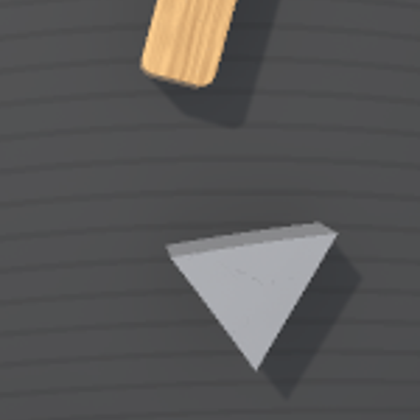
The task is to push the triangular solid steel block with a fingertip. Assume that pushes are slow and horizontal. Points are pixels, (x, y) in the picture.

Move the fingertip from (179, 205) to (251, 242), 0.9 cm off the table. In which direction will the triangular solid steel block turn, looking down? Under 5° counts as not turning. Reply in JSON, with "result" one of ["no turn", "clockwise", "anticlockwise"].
{"result": "clockwise"}
